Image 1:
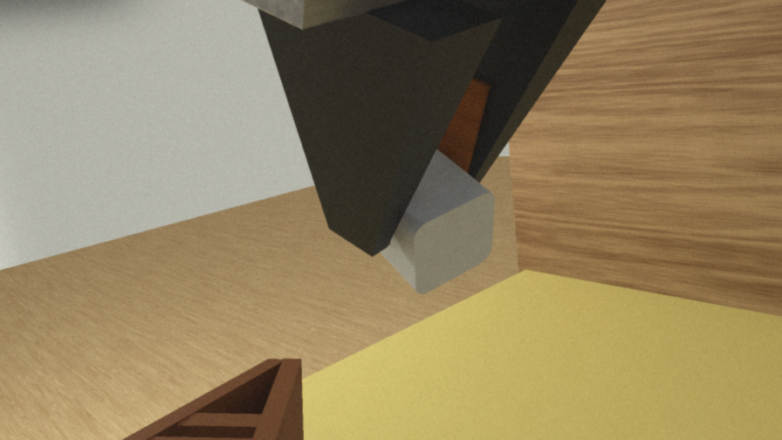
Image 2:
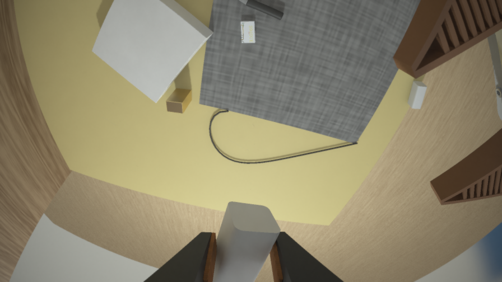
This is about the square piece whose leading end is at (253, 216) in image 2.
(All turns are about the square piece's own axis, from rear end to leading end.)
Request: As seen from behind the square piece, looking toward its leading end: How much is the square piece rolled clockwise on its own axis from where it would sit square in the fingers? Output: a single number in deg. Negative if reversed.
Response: 13

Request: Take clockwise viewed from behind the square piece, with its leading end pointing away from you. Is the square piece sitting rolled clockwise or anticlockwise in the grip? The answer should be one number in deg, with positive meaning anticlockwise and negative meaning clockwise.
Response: -13

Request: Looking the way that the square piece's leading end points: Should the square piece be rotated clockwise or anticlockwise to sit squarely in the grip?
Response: Anticlockwise
